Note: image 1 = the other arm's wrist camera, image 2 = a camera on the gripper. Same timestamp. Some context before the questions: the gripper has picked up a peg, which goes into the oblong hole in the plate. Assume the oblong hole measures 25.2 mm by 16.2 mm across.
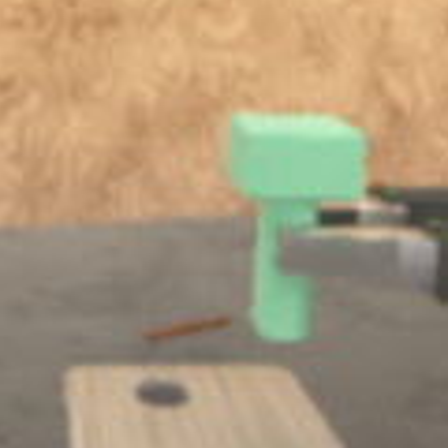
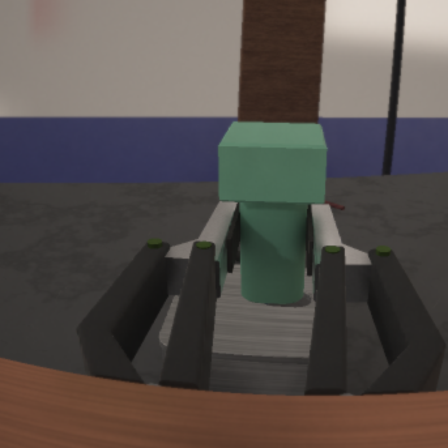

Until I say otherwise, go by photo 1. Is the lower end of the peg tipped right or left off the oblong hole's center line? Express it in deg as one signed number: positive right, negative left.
-1
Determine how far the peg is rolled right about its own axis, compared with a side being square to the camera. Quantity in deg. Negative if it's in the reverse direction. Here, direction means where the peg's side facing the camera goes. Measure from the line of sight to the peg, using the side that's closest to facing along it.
+13
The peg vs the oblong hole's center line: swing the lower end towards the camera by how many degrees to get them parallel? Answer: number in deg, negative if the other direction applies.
+2
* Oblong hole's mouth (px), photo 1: (161,391)
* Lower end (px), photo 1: (279,328)
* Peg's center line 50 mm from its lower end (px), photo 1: (290,173)
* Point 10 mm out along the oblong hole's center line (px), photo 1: (162,361)
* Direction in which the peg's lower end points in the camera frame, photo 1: [-0.03, 0.98, 0.21]
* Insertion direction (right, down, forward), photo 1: [-0.02, 0.98, 0.17]
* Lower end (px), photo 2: (272,294)
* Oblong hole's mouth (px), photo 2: (285,296)
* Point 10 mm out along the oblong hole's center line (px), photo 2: (286,278)
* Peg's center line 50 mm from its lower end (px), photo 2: (274,174)
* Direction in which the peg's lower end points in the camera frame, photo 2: [-0.02, 0.98, 0.20]
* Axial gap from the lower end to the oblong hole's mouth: 23.2 mm
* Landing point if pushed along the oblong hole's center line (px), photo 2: (269,340)
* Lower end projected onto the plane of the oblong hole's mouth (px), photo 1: (275,397)
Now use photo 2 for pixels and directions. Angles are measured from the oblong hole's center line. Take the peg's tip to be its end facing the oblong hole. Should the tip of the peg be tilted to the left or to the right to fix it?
The tip should be tilted to the left.
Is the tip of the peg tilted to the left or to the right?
The tip is tilted to the right.
